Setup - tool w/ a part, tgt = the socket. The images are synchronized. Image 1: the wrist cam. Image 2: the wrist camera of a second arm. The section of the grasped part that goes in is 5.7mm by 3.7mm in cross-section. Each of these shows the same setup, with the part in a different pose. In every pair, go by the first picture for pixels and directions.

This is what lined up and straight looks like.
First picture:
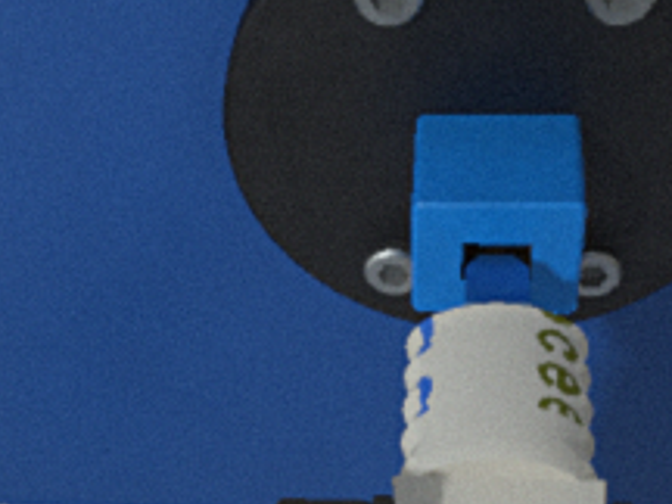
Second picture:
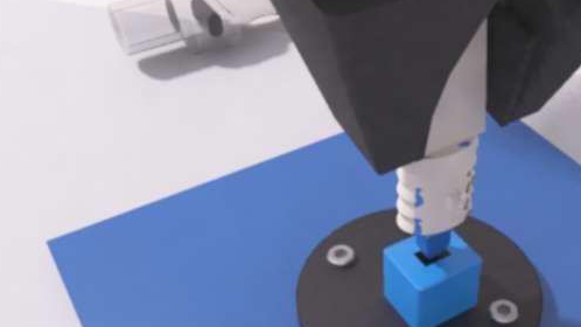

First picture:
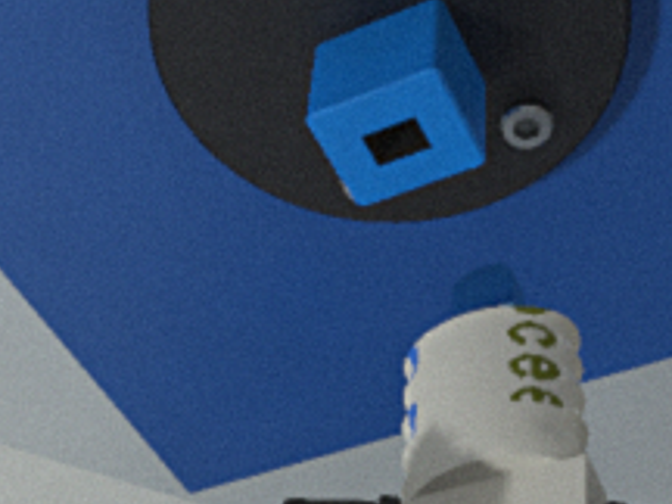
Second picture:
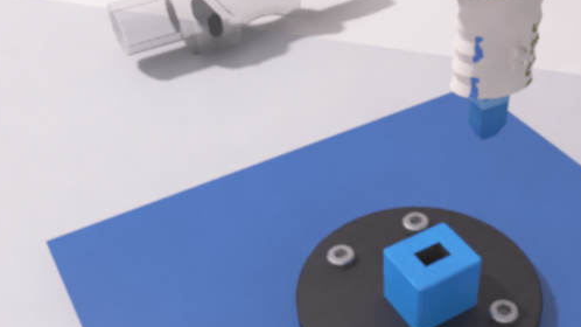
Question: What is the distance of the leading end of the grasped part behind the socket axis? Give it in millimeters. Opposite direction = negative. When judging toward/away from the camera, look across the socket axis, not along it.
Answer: -4
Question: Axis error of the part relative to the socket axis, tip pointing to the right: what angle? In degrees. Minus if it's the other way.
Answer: -1
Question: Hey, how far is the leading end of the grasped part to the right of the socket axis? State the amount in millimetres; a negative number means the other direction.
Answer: 10
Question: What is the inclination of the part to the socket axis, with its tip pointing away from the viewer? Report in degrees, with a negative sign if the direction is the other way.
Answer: 2
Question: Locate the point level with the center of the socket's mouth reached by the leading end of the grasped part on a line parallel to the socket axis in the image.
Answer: [488, 111]

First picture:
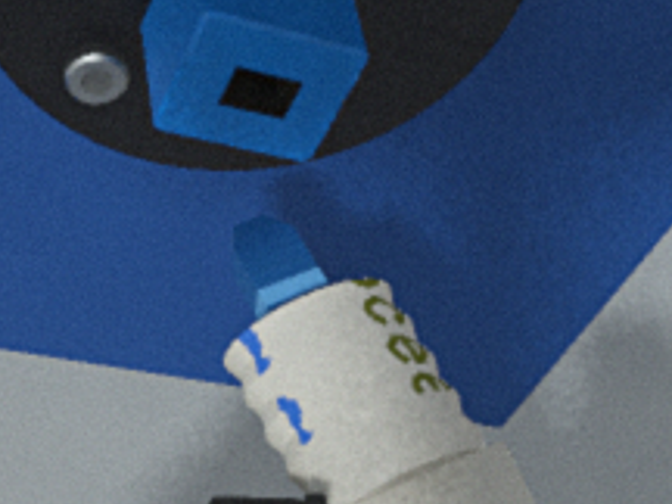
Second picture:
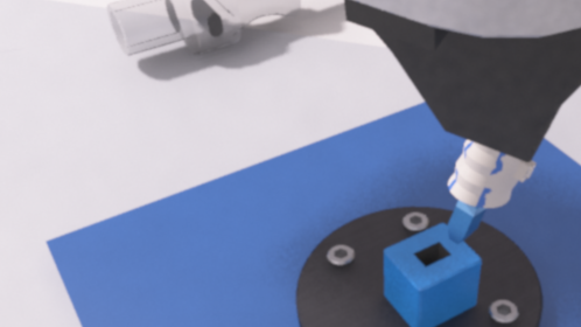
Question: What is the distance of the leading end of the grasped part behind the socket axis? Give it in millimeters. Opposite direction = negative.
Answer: 6
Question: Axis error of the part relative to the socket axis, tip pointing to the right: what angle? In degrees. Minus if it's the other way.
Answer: -18
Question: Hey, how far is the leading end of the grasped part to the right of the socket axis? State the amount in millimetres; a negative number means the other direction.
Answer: -3
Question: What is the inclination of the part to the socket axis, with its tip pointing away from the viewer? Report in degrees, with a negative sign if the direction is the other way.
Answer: -12
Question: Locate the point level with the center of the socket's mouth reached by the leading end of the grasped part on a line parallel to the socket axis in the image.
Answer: [234, 150]

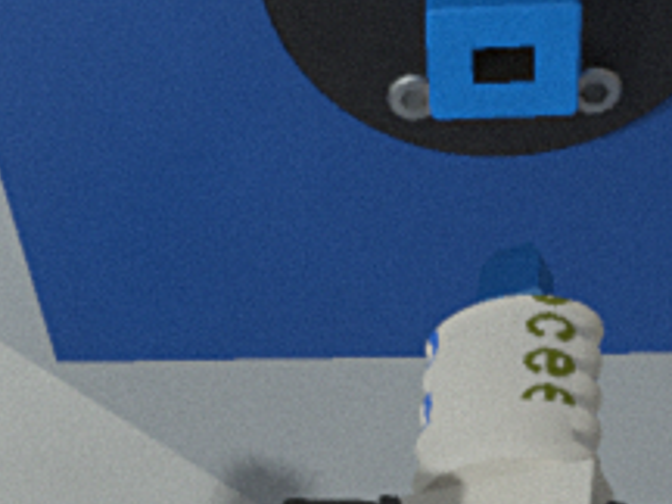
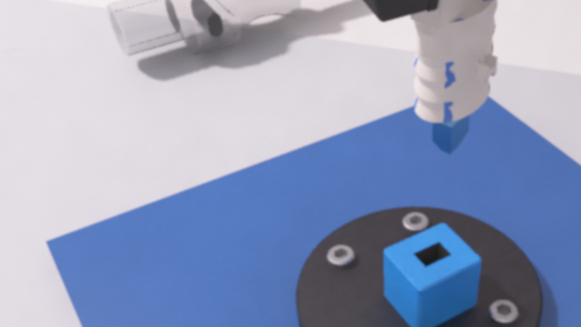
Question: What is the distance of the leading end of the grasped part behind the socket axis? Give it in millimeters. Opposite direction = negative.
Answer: 2
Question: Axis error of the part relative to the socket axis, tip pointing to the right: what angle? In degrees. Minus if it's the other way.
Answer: 3
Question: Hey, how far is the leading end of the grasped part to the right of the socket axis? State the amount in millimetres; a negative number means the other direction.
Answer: 1
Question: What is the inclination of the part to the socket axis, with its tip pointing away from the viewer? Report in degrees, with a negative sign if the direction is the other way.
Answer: -2
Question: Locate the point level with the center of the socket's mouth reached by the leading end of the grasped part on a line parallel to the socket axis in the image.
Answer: [514, 79]
